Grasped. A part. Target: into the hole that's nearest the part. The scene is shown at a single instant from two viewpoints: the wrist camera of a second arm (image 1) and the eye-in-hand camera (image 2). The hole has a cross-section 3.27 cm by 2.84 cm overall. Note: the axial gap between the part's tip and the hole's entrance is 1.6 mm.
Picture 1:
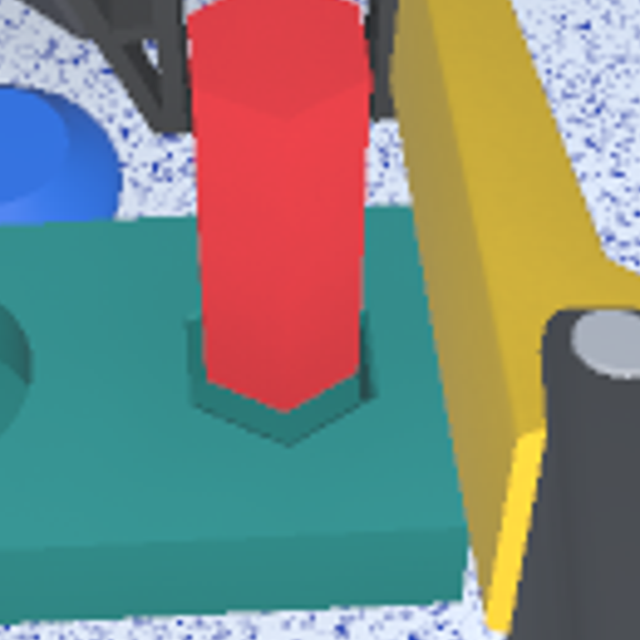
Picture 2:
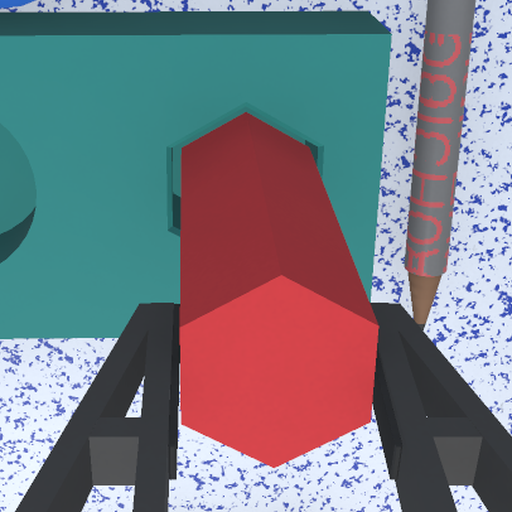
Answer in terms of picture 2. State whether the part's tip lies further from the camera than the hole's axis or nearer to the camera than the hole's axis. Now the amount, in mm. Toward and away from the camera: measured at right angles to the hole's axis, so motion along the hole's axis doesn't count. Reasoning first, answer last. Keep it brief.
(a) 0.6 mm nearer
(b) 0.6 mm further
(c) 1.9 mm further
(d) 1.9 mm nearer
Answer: Picture 2: tip at [244, 182], hole at [244, 188]
Picture 1: tip at [278, 339], hole at [280, 354]
Let g be the gap along the axis, d the offset away from picture 2's camera, and s the offset to the right in picture 2
s ≈ 0.3 mm
In picture 2 it looks -1.2 mm out along the axis: 0.36 g + 0.93 d = -1.2
In picture 1 it looks 2.5 mm out along the axis: 0.57 g - 0.79 d + 0.22 s = 2.5
Solving: g = 1.6 mm, d = -1.9 mm
Answer: d
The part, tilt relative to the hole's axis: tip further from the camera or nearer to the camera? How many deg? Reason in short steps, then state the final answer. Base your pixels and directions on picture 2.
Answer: Tip at [244, 182]
50 mm back along its center line: [265, 302]
If it were straight, that would be at [267, 302]
The difference has a component of 0.3 px nearer to the camera
At about 6.12 px/mm, that's 0.3 / 6.12 = 0.0 mm
Its back end leans asin(0.0 / 50) = 0° that way
Answer: 0°
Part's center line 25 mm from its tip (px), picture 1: [278, 245]
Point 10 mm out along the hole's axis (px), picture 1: [280, 318]
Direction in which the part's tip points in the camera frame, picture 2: [-0.02, -0.39, 0.92]
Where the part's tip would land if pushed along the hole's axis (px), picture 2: [244, 179]
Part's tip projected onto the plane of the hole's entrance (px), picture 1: [278, 345]
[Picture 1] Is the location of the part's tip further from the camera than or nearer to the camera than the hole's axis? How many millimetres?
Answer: 1.9 mm further
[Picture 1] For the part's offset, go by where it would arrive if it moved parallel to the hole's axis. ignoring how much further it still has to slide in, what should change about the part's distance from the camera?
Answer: make it closer
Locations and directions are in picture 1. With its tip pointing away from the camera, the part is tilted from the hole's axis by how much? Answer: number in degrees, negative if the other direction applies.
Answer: 0
